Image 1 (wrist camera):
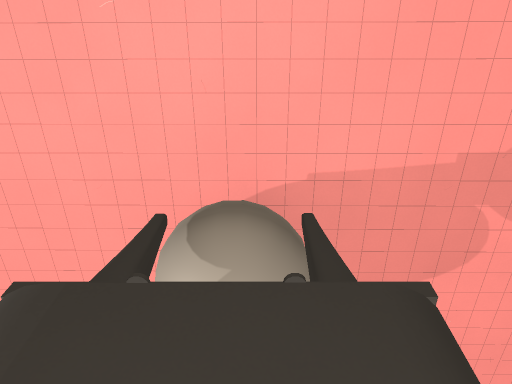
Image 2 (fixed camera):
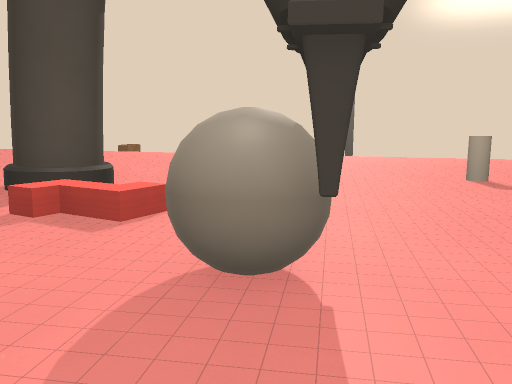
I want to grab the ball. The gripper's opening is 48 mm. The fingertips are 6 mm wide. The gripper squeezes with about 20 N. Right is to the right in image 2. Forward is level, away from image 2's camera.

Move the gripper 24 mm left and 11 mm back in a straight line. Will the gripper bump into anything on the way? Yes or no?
Yes
